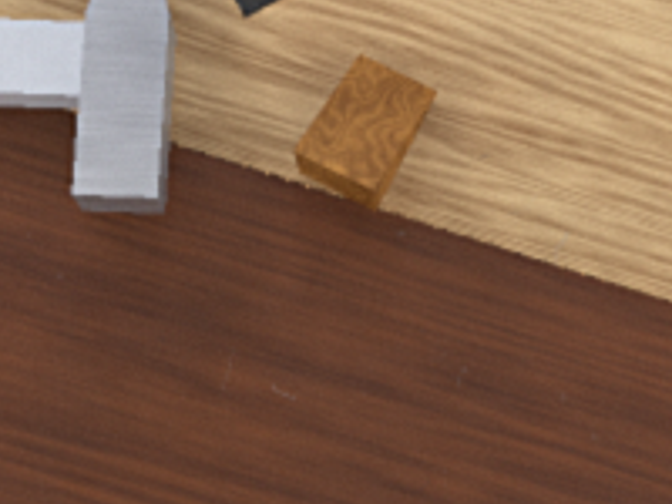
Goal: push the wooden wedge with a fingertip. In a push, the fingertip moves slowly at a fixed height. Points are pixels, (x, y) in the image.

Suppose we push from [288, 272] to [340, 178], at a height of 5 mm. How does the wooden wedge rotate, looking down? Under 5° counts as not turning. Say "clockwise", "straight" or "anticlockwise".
straight
